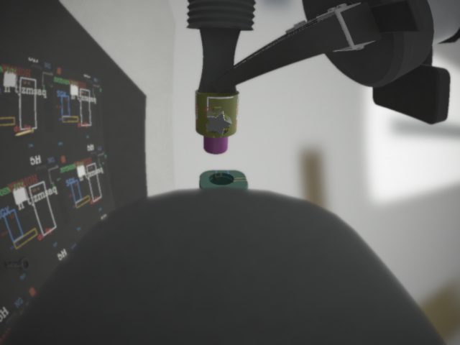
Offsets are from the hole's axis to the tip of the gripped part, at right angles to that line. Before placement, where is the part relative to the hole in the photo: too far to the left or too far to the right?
It's too far to the left.
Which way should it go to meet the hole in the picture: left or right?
Right
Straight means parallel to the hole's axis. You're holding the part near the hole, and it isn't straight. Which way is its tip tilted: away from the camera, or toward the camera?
away
